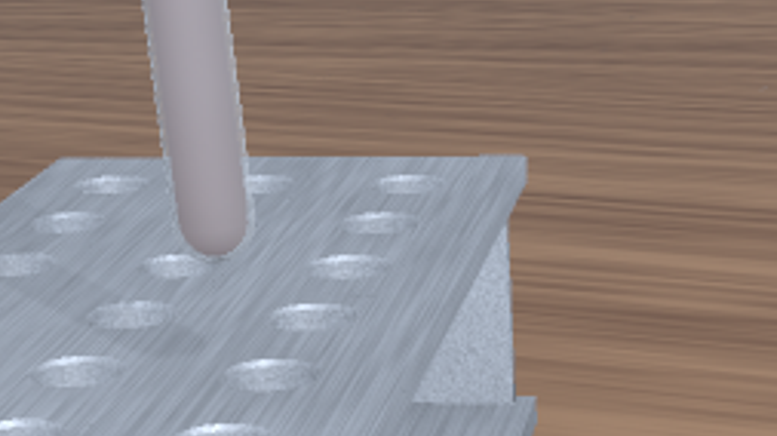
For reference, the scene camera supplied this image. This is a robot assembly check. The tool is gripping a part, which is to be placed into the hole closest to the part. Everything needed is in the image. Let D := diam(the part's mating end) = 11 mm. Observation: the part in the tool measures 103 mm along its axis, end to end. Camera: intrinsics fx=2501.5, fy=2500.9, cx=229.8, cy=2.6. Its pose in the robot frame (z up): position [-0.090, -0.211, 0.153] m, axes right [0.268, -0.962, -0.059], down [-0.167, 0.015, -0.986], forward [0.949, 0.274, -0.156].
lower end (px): (219, 260)
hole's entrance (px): (270, 374)
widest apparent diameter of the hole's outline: 92 px
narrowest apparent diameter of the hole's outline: 28 px
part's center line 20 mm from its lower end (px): (199, 114)
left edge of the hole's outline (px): (223, 377)
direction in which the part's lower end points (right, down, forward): [0.13, 0.98, 0.15]
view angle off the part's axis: 76 degrees
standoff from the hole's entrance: 16 mm
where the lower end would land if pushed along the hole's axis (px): (226, 378)
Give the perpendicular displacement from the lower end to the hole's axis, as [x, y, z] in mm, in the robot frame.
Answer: [2.0, -5.6, 0.0]
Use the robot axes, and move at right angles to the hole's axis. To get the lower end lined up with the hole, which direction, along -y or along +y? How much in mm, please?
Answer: 6 mm -y
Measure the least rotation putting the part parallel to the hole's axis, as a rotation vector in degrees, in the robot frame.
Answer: [4, 1, 0]
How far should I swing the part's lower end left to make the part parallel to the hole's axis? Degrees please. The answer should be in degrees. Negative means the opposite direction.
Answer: +4
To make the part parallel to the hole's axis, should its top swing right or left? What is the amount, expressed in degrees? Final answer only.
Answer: 4 degrees right
